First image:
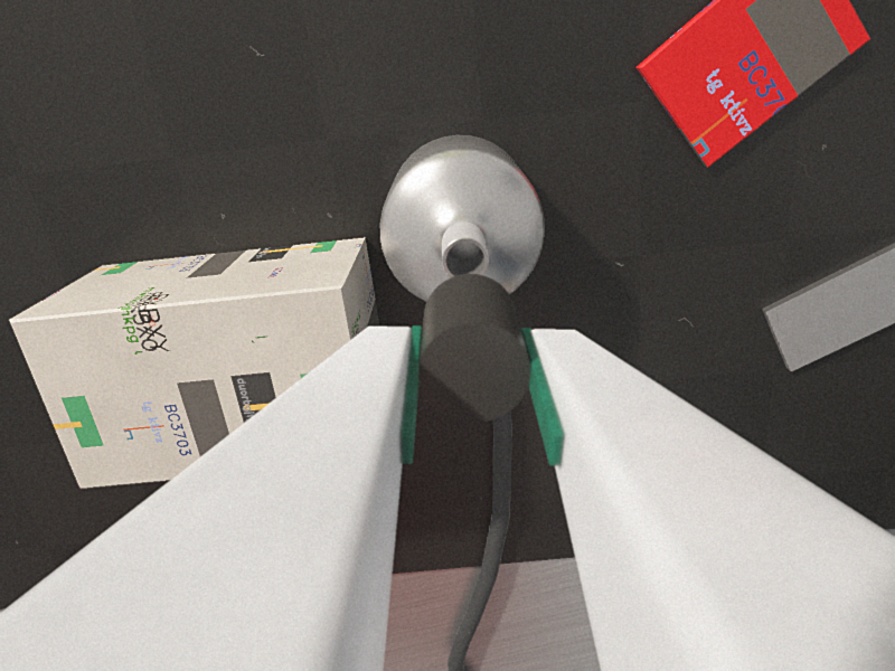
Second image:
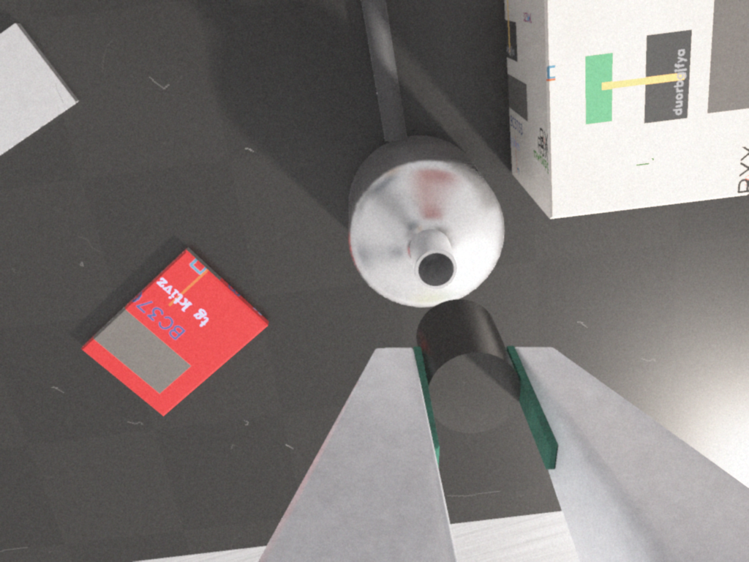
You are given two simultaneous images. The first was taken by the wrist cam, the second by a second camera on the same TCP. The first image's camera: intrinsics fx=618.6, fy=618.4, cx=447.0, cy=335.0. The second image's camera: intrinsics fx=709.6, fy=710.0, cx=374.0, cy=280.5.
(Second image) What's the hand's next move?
It's lined up and straight, so slide it straight on.
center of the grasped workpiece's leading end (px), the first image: [469, 316]
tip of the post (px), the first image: [465, 260]
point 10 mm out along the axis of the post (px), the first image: [466, 274]
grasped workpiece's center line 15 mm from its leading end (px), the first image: [472, 354]
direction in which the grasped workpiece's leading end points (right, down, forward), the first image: [0.00, -0.40, 0.92]
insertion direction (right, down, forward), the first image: [0.00, -0.40, 0.92]
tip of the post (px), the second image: [436, 269]
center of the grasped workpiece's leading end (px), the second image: [456, 334]
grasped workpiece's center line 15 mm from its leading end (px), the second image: [468, 374]
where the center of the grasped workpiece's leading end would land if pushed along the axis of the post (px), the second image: [437, 270]
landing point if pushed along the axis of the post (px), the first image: [463, 259]
